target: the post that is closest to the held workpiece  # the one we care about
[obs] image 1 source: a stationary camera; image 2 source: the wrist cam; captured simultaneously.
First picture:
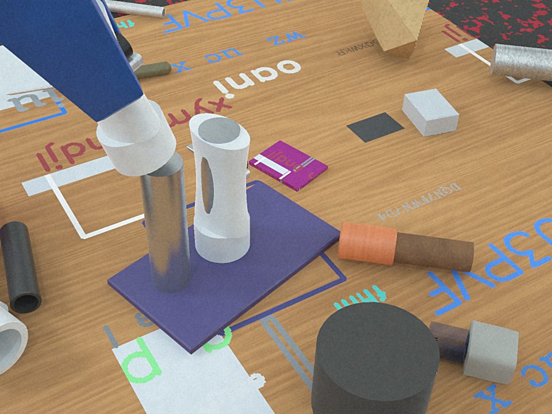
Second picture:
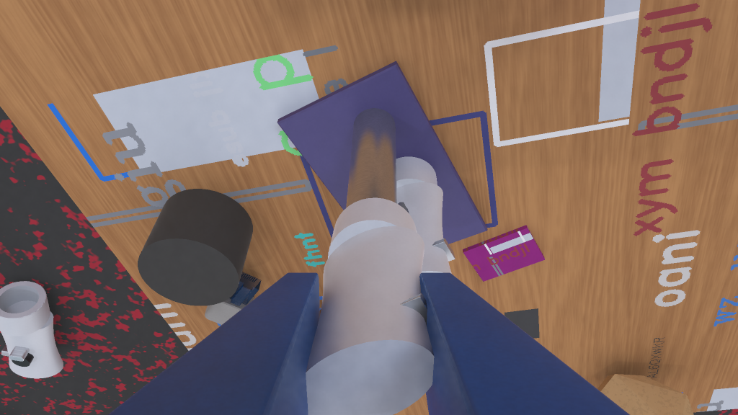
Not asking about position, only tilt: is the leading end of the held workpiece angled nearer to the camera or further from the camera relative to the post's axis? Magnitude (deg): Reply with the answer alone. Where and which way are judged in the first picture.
3 deg further
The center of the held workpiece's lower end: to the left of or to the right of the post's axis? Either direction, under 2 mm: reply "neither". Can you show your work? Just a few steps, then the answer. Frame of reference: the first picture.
Leading end at (144, 152), post at (160, 162)
Gap along the axis ≈ 4.7 mm
Pushed straight on, it lands at (146, 162)
Its miss has a component of 14.4 px to the left
Scale that way ≈ 2.78 px/mm
Offset = 14.4 / 2.78 = 5.2 mm
Answer: left
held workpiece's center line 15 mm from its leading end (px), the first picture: (128, 122)
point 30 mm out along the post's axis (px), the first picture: (153, 93)
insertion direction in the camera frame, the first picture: [-0.03, 0.75, 0.66]
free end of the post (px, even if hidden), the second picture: (370, 236)
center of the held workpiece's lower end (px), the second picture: (375, 235)
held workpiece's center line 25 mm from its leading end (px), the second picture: (371, 281)
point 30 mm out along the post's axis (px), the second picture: (367, 317)
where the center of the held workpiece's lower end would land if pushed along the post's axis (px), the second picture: (375, 224)
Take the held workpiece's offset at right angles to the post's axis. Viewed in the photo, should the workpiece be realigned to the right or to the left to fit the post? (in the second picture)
Left
